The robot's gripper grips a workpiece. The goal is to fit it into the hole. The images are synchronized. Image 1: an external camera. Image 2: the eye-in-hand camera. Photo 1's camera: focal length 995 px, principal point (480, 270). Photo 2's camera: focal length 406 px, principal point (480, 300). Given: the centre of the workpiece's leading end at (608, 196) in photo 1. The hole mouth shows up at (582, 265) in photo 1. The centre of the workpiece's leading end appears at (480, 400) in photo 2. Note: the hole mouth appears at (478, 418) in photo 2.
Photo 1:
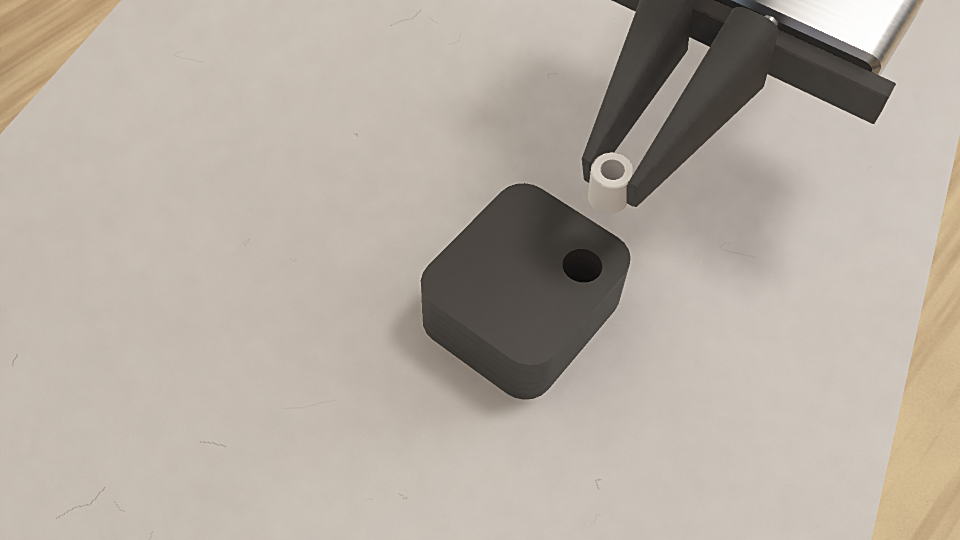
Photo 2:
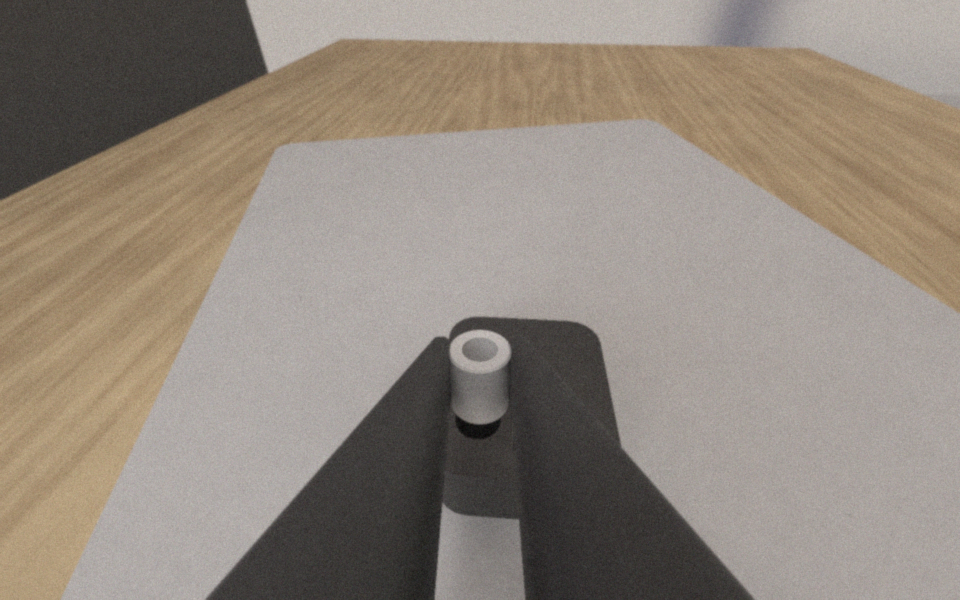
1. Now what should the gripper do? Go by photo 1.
Tilt the workpiece's back end 6° away from the camera, pivoting on its lower end. Move the workpiece 4 mm left and 11 mm toward the camera. Then guide it straight in.
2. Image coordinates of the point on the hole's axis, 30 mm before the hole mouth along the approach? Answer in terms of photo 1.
(593, 213)
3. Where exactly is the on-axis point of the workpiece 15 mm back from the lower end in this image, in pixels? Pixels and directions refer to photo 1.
(612, 170)
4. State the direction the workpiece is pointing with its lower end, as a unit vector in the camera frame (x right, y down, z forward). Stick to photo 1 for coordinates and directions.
[0.03, 0.46, 0.89]
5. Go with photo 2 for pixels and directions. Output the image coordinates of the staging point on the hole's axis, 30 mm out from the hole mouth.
(477, 349)
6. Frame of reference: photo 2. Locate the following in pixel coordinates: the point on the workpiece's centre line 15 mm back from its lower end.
(479, 351)
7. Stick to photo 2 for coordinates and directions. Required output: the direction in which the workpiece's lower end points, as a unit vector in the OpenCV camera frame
[0.00, 0.81, 0.58]
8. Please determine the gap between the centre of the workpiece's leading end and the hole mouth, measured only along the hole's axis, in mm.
26 mm
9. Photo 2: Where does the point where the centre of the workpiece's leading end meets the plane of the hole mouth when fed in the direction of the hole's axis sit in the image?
(480, 456)
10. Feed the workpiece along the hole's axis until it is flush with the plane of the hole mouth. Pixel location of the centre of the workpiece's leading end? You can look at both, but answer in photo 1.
(598, 241)
